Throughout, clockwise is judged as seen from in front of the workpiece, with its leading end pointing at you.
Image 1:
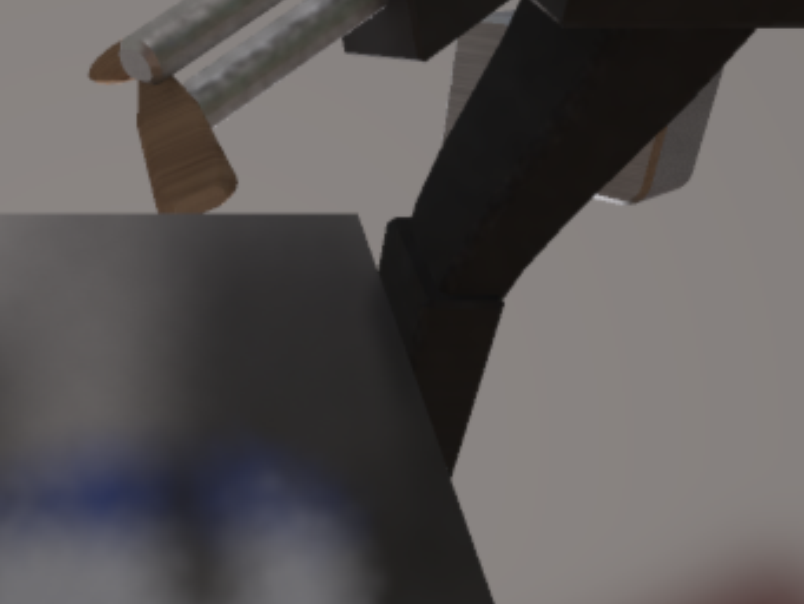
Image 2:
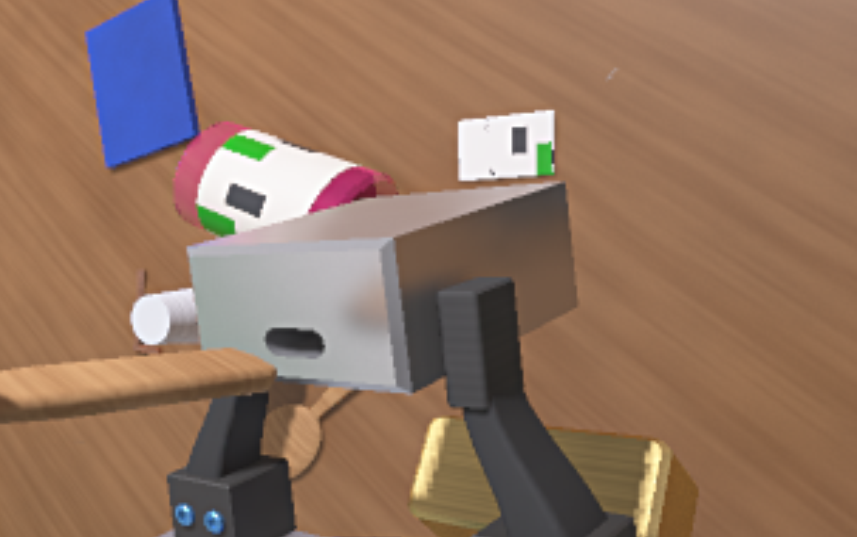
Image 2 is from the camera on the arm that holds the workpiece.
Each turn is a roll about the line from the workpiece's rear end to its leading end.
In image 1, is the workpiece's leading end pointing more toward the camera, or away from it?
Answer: Toward
